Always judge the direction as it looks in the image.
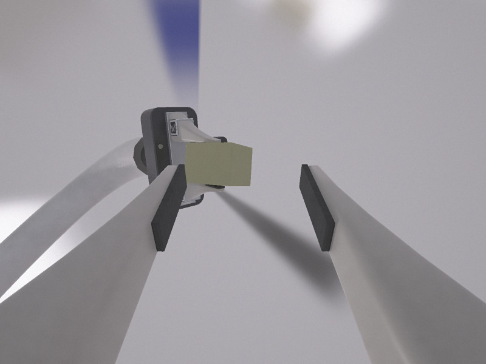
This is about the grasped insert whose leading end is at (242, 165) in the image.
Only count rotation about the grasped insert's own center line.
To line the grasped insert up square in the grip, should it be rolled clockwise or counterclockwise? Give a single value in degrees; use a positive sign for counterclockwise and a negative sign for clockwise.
13
